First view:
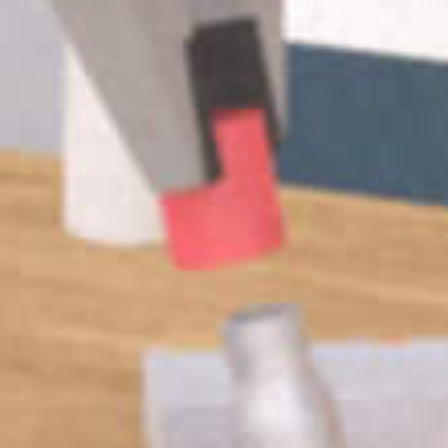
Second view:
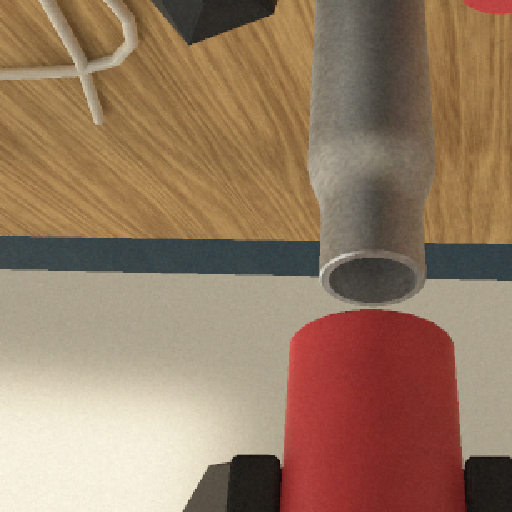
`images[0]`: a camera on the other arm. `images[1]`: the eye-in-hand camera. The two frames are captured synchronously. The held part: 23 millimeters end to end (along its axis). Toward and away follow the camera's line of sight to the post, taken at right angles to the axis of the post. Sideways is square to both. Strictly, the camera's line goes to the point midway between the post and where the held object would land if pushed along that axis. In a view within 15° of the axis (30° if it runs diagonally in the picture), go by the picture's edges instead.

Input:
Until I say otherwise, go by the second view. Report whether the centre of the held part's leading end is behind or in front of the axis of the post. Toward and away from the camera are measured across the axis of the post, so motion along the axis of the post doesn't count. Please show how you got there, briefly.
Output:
The second view: leading end at x=371, y=348, post at x=372, y=280
The first view: leading end at x=230, y=254, post at x=259, y=313
Let g be the gap along the axis, d the offset away from the second view's camera, and s the offset to the right in the second view
s ≈ -0.2 mm
In the second view it looks 8.0 mm out along the axis: 0.87 g + 0.5 d = 8.0
In the first view it looks -2.7 mm across the axis (right is positive): 0.9 d + 0.44 s = -2.7
Solving: g = 10.9 mm, d = -2.9 mm
Final answer: in front
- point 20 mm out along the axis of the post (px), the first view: x=234, y=200
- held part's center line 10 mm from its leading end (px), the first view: x=218, y=197
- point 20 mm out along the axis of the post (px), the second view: x=374, y=432
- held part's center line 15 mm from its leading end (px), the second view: x=372, y=476
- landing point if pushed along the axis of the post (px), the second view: x=370, y=269
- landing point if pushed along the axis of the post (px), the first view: x=244, y=315
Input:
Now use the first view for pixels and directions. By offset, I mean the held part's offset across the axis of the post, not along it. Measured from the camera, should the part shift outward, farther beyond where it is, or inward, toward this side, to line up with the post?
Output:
Inward
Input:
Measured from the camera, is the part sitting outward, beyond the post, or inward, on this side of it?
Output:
Outward
